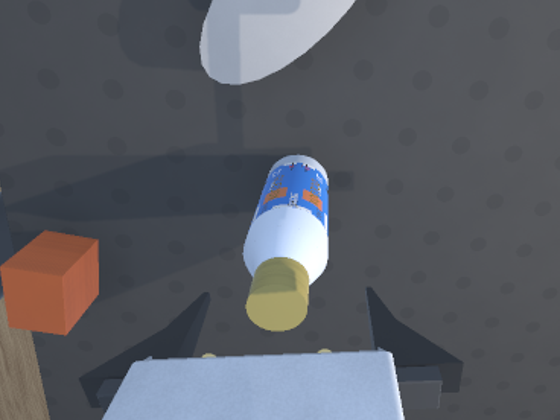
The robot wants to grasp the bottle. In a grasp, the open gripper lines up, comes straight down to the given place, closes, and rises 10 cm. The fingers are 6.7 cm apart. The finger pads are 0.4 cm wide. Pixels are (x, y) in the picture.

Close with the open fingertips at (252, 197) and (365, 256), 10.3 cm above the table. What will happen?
The fingers miss it, and close on air.
